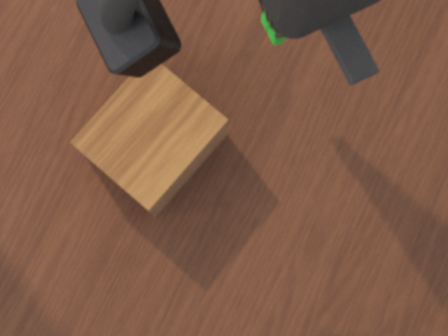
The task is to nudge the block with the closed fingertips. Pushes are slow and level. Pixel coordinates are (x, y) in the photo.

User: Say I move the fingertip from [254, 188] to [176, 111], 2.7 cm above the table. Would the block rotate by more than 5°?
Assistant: Yes.
